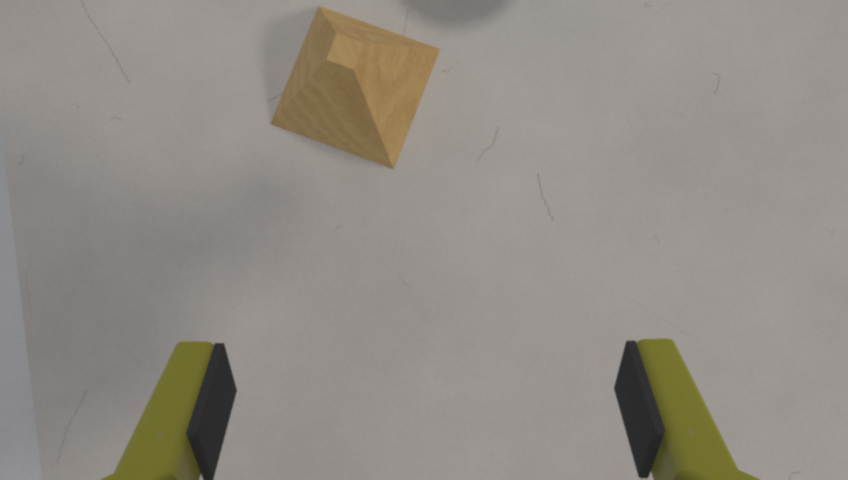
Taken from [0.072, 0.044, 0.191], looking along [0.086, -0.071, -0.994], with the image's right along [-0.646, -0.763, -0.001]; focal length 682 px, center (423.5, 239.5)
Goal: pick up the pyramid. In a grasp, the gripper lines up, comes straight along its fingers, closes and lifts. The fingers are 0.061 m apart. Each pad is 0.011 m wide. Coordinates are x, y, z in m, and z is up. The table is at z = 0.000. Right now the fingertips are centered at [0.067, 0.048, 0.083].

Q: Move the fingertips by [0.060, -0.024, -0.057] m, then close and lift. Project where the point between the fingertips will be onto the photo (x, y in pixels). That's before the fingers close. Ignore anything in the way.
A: [344, 101]

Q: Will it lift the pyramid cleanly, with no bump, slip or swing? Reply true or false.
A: false

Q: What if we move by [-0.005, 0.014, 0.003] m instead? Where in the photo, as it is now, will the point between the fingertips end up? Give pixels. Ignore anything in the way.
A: [377, 452]

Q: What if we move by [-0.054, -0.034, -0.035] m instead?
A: [722, 449]

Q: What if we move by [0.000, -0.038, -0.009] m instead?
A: [591, 217]

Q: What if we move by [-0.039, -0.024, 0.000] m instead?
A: [704, 460]

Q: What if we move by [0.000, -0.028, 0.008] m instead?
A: [570, 244]

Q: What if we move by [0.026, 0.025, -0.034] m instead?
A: [251, 334]

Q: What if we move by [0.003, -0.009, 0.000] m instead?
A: [456, 310]
